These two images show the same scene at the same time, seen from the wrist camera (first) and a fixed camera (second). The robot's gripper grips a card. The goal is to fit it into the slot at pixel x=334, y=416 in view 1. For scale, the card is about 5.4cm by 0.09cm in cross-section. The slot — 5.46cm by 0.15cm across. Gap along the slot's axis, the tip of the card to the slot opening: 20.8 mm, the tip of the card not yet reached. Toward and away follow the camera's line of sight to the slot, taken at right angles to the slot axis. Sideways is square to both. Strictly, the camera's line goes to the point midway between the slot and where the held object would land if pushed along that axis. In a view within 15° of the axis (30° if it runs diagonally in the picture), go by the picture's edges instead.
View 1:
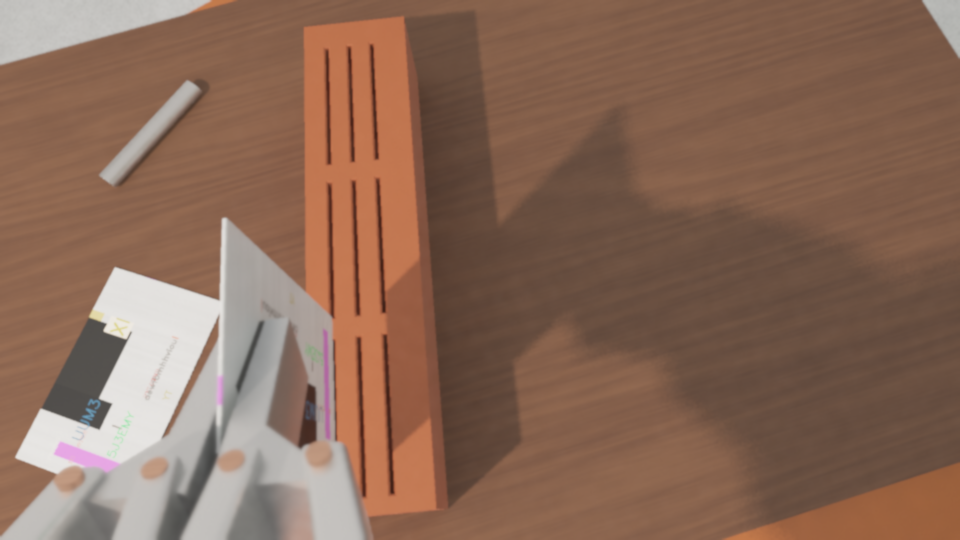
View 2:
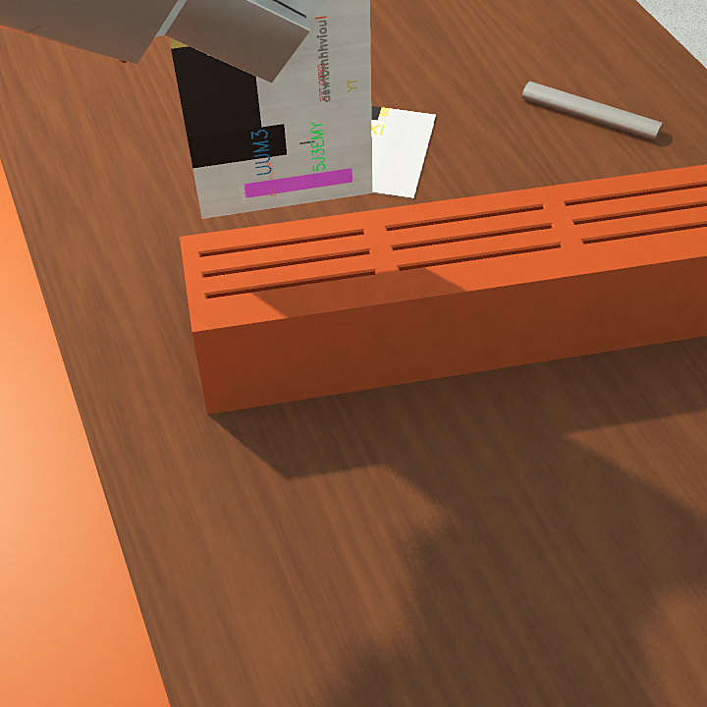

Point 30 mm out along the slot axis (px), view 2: (277, 173)

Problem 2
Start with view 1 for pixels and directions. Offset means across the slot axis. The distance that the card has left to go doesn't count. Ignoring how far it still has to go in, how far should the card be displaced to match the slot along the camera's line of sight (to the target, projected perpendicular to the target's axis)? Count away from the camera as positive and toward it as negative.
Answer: +3 mm

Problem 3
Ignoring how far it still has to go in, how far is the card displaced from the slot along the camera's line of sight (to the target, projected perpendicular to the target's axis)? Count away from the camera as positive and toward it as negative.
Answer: -3 mm

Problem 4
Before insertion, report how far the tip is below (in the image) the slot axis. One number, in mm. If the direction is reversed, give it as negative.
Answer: -4

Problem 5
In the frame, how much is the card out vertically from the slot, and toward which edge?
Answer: 4 mm, toward the top edge
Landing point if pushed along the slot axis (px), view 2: (291, 252)
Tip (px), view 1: (332, 400)
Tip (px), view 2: (287, 205)

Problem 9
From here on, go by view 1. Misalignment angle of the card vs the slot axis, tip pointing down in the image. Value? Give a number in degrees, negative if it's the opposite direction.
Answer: -1

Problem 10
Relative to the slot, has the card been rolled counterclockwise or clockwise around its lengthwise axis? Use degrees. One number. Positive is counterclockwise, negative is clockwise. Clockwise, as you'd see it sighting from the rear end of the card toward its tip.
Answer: 0
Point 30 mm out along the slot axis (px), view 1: (309, 403)
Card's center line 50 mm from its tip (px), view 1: (281, 374)
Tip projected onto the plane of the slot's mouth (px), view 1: (348, 409)
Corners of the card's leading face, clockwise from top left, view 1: (329, 321), (332, 321), (336, 484), (333, 485)
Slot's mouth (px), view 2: (283, 242)

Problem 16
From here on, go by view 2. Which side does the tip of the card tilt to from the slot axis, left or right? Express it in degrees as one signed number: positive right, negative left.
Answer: 1
